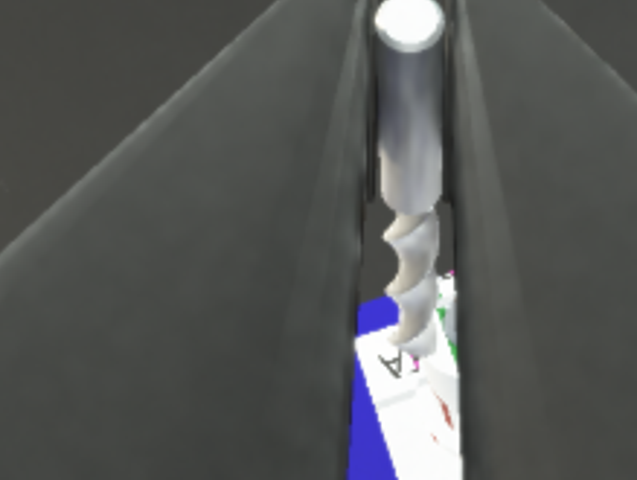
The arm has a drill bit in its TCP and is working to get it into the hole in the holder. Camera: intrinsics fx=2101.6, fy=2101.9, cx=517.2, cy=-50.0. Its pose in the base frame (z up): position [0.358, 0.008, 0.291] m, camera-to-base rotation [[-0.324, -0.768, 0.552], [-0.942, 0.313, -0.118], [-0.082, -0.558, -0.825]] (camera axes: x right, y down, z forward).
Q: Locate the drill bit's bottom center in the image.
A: (412, 344)
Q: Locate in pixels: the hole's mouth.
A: (473, 321)
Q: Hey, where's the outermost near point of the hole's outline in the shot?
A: (480, 348)
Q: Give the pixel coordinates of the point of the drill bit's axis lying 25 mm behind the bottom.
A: (411, 254)
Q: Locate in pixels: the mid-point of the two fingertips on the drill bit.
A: (410, 56)
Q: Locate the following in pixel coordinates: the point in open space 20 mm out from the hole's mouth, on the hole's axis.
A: (454, 243)
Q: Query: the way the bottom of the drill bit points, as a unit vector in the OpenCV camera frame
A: [-0.04, 0.52, 0.85]
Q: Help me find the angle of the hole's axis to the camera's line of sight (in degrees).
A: 25
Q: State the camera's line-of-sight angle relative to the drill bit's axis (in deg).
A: 21
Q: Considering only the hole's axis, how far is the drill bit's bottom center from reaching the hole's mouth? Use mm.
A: 6 mm
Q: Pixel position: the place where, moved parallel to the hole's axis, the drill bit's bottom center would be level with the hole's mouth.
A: (418, 365)
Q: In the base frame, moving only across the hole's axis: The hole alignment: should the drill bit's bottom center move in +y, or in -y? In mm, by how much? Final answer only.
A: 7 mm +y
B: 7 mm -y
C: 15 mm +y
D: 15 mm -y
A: B
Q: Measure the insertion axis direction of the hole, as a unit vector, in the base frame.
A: [0.00, 0.00, -1.00]
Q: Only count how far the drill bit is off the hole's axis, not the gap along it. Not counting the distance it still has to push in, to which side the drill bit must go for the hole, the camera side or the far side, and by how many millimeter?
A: To the far side, 3 mm.
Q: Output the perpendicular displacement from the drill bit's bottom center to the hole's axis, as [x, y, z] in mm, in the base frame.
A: [2.8, -7.4, 0.0]
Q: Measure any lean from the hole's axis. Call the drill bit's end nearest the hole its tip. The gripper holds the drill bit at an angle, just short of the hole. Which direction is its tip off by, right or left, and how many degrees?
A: Left, 6 degrees
